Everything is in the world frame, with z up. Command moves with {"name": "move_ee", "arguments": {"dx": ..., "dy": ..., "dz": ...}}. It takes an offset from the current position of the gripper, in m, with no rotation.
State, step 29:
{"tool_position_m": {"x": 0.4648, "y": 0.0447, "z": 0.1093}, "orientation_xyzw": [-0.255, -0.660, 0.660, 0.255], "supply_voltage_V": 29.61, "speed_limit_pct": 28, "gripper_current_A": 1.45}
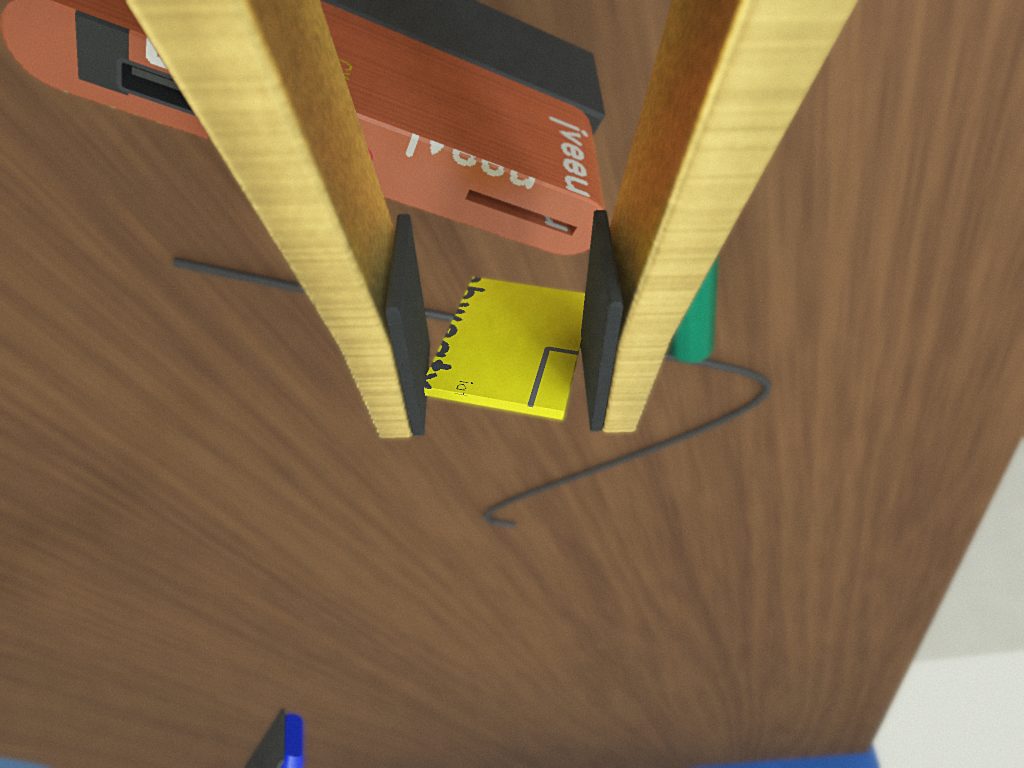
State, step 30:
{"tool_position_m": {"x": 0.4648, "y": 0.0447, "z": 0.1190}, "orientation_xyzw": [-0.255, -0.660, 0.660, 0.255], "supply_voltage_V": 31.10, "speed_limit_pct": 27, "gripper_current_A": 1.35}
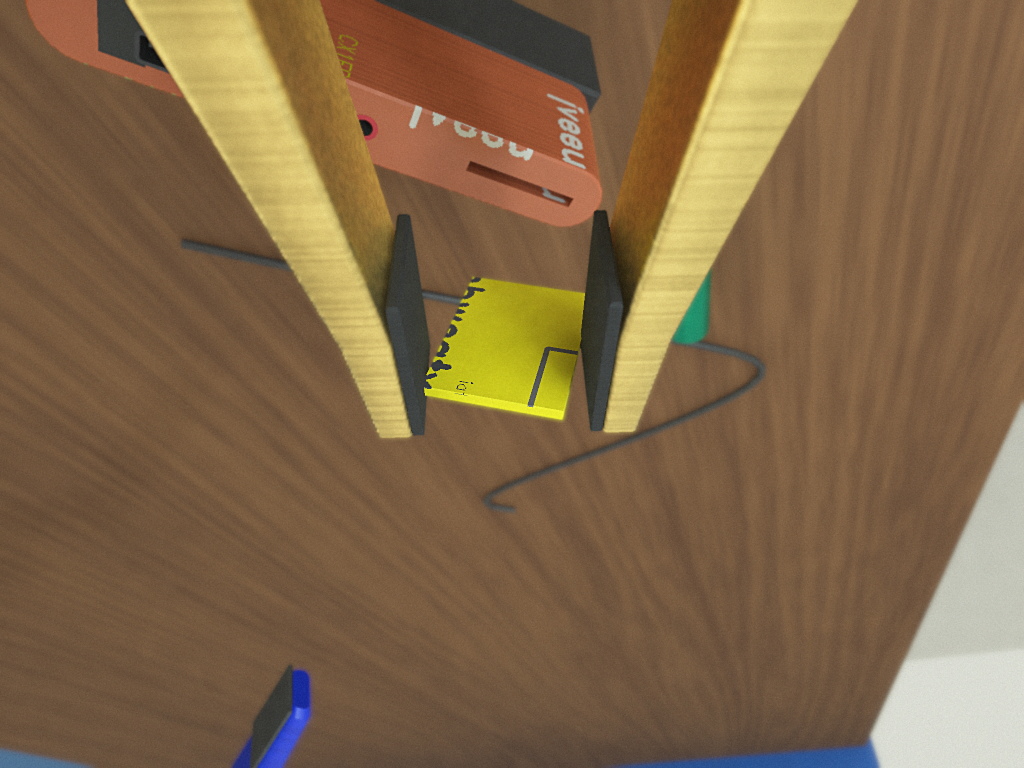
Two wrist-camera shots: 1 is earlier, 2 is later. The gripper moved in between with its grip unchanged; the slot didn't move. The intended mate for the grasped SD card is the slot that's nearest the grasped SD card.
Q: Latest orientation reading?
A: [-0.255, -0.660, 0.660, 0.255]

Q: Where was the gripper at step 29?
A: {"x": 0.4648, "y": 0.0447, "z": 0.1093}
